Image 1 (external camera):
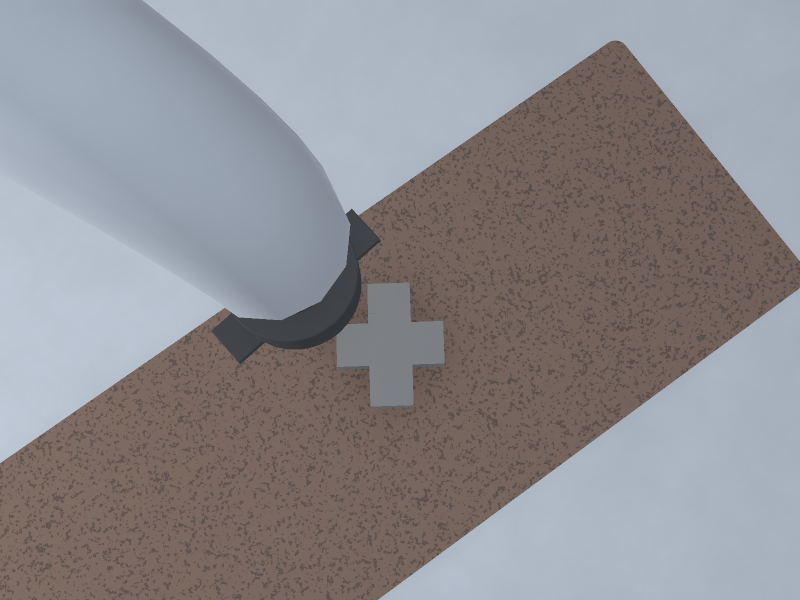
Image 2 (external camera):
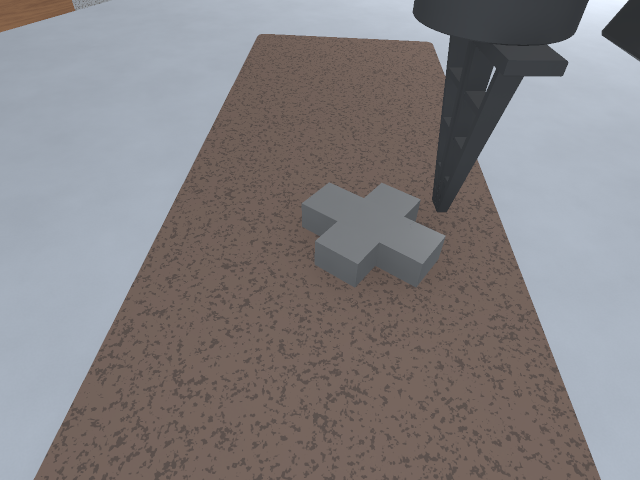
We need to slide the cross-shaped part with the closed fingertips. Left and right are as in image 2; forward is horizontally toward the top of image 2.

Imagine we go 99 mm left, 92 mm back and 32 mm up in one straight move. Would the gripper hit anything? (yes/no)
yes
